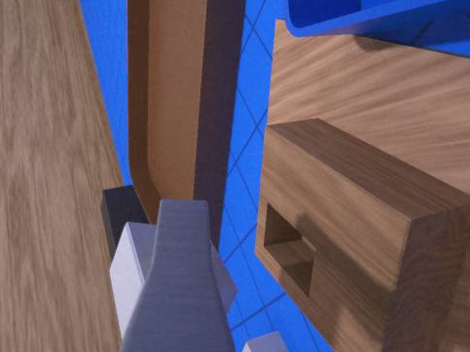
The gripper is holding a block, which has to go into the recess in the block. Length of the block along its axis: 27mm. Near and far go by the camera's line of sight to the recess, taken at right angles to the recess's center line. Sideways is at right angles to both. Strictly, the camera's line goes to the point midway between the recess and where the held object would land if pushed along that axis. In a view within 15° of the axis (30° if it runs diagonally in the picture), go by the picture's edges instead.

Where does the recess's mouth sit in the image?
x=286, y=247

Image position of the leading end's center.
x=211, y=282

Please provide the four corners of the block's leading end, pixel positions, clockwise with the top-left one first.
x=207, y=234, x=238, y=290, x=217, y=338, x=190, y=276

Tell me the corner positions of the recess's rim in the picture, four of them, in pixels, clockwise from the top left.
x=267, y=202, x=315, y=247, x=308, y=298, x=263, y=246

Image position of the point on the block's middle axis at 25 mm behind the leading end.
x=131, y=277

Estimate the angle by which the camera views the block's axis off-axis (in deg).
61 deg

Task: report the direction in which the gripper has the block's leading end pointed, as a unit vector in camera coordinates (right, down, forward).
[0.90, 0.22, 0.37]

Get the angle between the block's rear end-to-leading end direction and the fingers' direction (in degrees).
73 deg

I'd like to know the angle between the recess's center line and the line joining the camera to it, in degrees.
60 deg

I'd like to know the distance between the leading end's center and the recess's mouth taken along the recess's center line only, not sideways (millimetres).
31.1 mm

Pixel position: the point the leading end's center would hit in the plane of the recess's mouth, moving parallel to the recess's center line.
x=299, y=257

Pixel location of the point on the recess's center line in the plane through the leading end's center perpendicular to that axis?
x=202, y=269

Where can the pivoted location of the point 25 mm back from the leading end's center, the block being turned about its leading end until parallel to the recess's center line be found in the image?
x=129, y=305

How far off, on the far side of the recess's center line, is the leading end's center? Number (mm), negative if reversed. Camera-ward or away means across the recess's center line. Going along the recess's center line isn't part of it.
-5.7

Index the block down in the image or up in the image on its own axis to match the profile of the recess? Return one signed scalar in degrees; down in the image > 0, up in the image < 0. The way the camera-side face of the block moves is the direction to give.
-2

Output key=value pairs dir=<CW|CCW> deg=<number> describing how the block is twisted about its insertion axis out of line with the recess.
dir=CW deg=2

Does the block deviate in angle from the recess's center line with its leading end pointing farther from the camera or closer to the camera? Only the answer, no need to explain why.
Farther

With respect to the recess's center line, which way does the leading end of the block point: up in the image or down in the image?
Down

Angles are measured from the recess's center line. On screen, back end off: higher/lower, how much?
Higher, 15°
